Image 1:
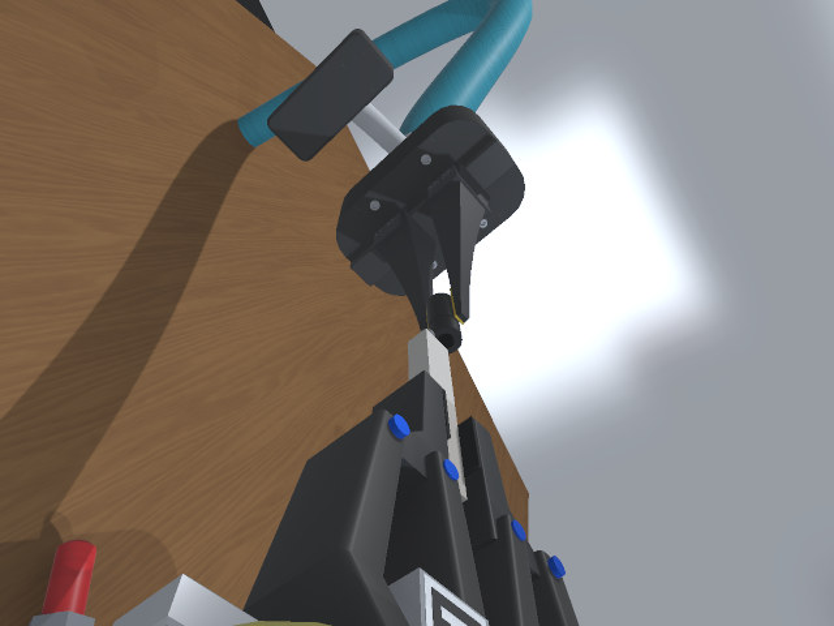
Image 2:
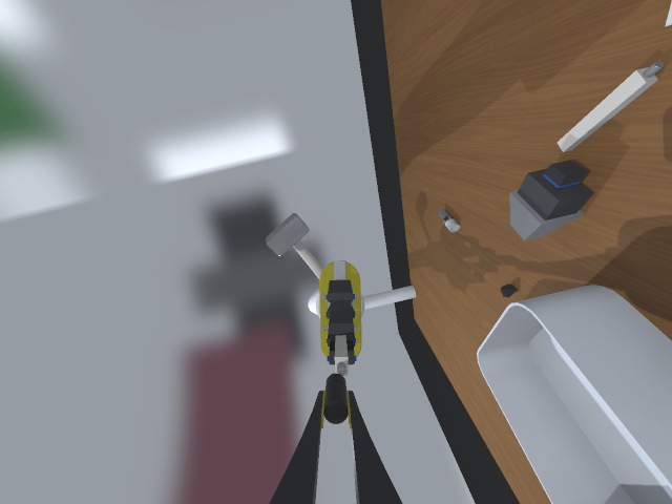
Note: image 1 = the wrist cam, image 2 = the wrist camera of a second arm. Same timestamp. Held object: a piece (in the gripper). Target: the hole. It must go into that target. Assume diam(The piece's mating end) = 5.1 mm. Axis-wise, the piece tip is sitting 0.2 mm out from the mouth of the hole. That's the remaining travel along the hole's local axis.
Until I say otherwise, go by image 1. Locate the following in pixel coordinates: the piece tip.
[427, 335]
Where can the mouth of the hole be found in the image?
[445, 341]
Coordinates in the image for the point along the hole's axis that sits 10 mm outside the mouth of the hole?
[448, 357]
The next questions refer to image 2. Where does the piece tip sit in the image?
[341, 371]
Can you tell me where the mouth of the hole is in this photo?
[336, 382]
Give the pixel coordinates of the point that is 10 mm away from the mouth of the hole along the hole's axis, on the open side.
[336, 373]
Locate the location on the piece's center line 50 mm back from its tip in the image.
[340, 339]
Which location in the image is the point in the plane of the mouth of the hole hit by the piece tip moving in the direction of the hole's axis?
[341, 371]
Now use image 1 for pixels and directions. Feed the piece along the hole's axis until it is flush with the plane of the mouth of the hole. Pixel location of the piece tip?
[427, 335]
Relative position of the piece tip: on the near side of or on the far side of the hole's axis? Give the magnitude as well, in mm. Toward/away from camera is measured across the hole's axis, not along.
near side, 3.1 mm
